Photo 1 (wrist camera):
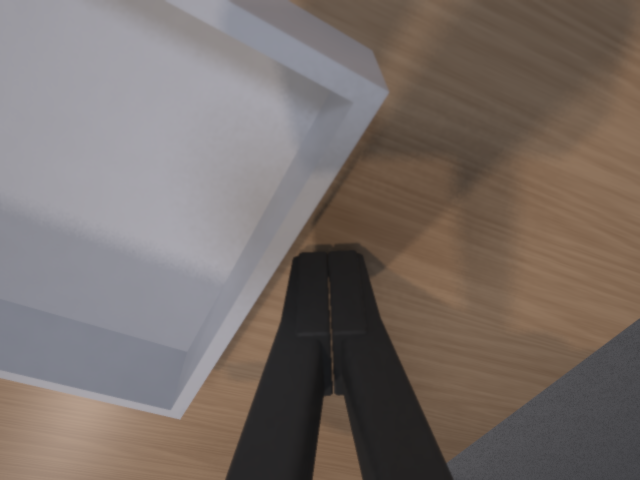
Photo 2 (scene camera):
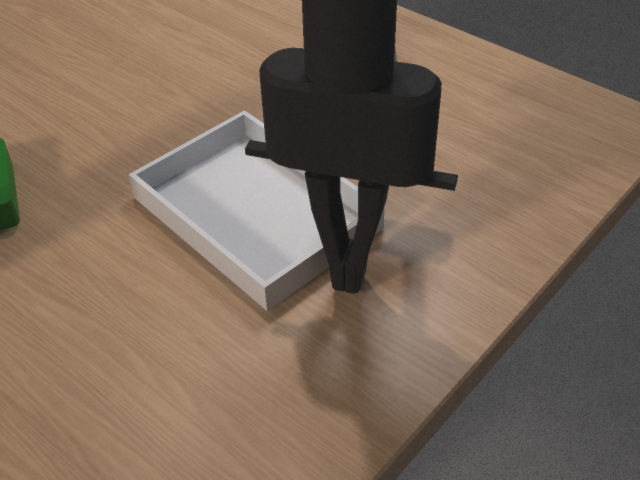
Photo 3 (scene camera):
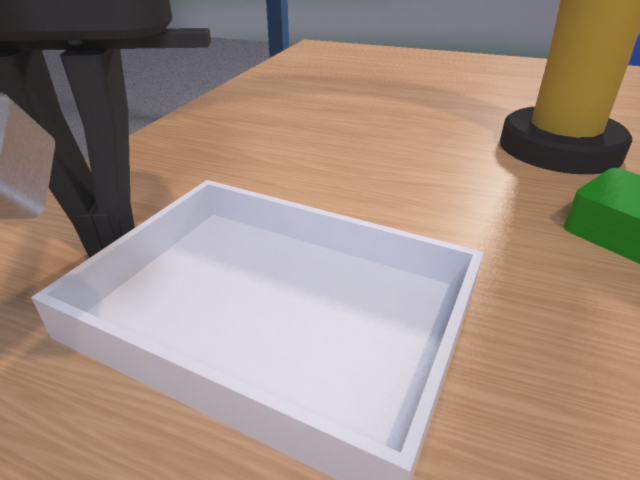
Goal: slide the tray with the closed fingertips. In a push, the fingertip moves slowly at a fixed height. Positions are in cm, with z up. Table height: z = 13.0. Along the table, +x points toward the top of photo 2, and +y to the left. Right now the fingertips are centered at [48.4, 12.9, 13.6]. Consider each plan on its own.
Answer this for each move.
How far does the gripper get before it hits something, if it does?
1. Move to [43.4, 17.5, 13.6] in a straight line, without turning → All the way
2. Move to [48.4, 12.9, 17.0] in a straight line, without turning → All the way
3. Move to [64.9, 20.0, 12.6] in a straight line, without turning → About 0.7 cm
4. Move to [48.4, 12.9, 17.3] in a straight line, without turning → All the way
